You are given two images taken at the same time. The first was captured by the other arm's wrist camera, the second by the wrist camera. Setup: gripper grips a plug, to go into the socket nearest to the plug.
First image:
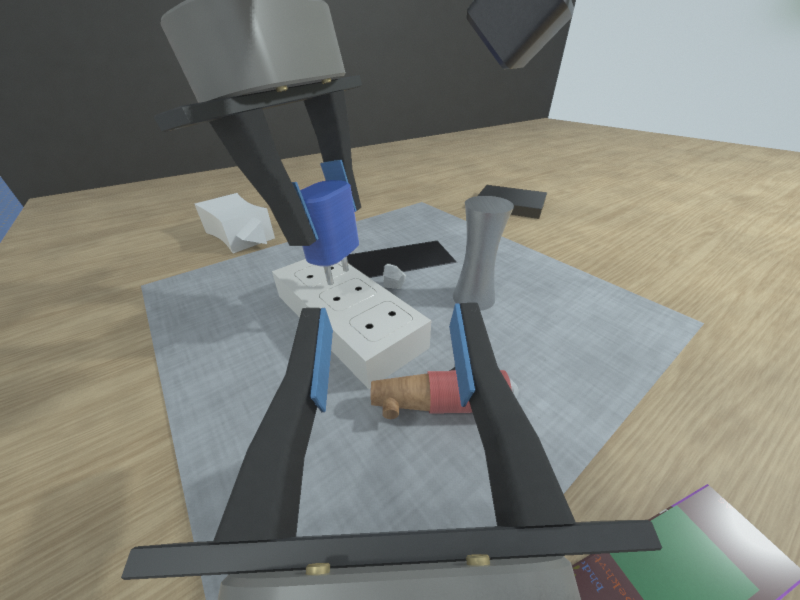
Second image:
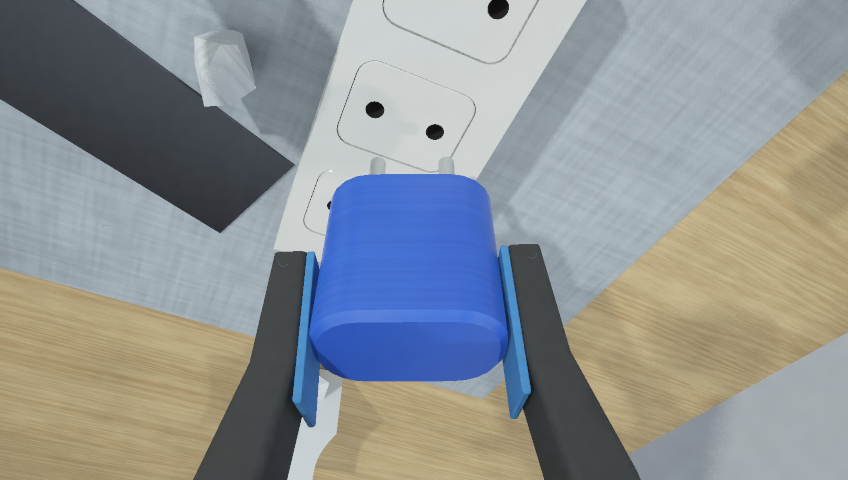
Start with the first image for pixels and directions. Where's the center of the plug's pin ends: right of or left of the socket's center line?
Left

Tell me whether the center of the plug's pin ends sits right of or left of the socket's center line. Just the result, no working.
Left

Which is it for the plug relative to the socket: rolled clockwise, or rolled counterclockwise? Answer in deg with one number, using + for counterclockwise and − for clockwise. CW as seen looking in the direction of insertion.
23

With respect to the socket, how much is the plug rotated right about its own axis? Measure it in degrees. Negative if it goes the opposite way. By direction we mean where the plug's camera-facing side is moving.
23

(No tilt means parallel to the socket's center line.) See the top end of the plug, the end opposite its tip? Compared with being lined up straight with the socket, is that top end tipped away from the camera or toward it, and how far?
Away from the camera, 2 degrees.

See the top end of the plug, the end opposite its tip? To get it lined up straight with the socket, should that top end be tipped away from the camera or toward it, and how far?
Toward the camera, 2 degrees.

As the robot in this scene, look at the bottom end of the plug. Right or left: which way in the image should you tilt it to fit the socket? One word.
left

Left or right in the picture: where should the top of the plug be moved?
Right

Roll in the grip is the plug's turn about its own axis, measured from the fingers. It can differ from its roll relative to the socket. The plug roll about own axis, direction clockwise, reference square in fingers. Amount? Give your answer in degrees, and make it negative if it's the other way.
0
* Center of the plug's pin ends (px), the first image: [338, 277]
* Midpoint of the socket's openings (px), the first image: [347, 293]
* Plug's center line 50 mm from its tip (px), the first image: [324, 207]
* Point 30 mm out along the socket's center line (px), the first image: [342, 257]
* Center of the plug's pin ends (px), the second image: [412, 162]
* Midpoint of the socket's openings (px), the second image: [405, 121]
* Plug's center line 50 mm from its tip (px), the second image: [409, 308]
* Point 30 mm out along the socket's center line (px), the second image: [403, 183]
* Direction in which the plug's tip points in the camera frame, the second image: [0.00, -0.73, 0.68]
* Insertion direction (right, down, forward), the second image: [-0.01, -0.68, 0.73]
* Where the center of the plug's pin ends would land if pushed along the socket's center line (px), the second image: [412, 133]
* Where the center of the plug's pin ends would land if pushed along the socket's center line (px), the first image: [341, 293]

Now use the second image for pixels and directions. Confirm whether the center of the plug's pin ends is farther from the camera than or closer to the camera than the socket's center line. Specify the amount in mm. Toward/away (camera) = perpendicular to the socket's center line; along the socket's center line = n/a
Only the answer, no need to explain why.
Farther, 4 mm

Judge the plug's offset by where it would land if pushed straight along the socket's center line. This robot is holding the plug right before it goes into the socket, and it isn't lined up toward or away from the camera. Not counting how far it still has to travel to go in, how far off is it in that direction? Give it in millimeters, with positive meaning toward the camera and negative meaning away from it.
-4 mm

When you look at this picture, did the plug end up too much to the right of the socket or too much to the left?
right

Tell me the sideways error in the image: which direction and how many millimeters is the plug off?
Right, 2 mm
